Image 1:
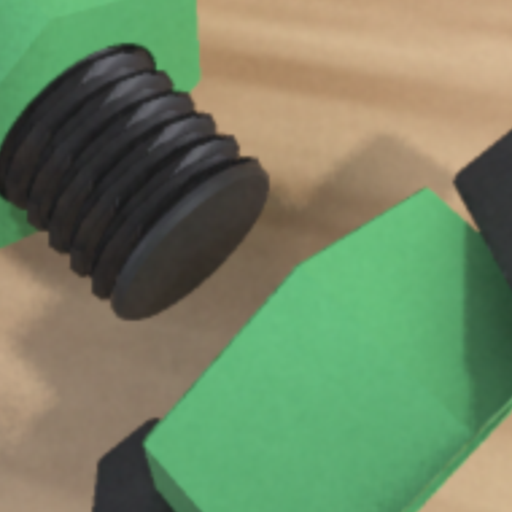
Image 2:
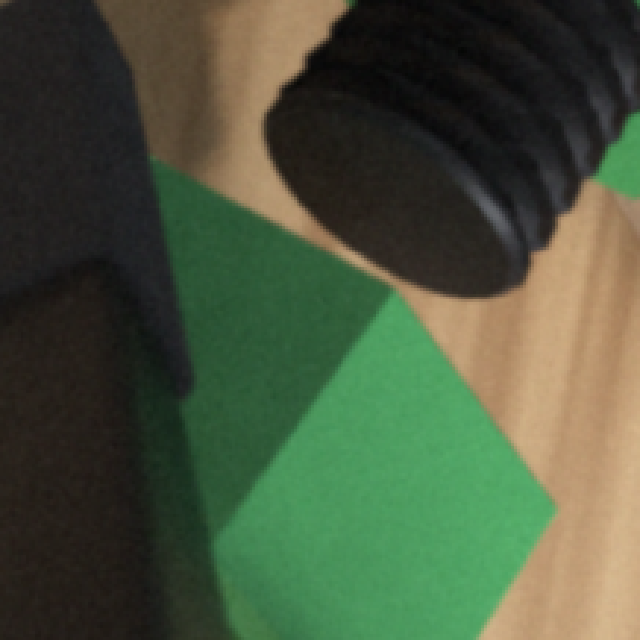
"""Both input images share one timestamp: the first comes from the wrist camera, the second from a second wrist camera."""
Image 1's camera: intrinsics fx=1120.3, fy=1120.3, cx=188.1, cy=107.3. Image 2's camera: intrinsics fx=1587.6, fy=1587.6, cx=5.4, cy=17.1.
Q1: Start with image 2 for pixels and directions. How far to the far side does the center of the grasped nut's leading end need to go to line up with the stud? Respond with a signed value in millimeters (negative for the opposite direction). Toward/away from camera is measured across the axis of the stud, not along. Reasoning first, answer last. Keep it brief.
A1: Image 2: leading end at (281, 343), stud at (382, 204)
Image 1: leading end at (286, 342), stud at (198, 249)
Let g be the gap along the axis, d the offset away from image 2's camera, and s the offset to the right in image 2
s ≈ 0.0 mm
In image 2 it looks 10.6 mm out along the axis: 0.9 g + 0.43 d = 10.6
In image 1 it looks -0.2 mm across the axis (right is positive): 0.82 d + 0.58 s = -0.2
Solving: g = 11.9 mm, d = -0.2 mm
Final answer: 0.2
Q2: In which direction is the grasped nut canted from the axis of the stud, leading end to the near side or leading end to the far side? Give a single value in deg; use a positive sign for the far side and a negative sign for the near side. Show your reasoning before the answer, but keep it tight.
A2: If it were straight, the grasped nut would be seen about 71° from end-on
It's seen about 71° from end-on
Its tail end leans 71 - 71 = 0°
Final answer: 0
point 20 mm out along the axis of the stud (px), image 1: (354, 409)
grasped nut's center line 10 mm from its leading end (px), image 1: (369, 427)
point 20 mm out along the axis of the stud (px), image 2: (205, 447)
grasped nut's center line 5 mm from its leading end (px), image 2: (235, 406)
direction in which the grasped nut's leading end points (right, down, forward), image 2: [0.62, -0.69, 0.37]
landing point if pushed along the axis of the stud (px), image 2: (383, 203)
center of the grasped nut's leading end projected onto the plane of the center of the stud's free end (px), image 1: (196, 250)
